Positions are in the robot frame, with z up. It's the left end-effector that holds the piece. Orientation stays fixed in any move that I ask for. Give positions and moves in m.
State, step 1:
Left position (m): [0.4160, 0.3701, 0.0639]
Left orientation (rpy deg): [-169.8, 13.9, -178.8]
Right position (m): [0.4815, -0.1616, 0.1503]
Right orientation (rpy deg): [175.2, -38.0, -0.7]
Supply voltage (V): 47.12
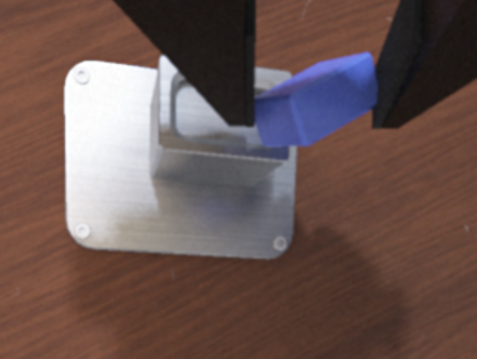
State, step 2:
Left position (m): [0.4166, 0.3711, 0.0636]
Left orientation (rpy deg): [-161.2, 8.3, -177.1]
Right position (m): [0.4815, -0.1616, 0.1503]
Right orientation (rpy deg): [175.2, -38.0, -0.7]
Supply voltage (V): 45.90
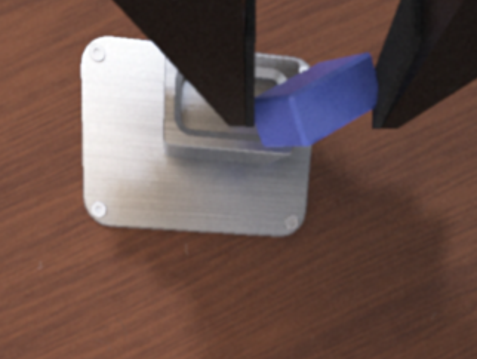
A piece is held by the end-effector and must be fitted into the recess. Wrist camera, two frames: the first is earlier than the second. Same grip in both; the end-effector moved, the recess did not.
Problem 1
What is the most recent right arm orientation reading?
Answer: [175.2, -38.0, -0.7]
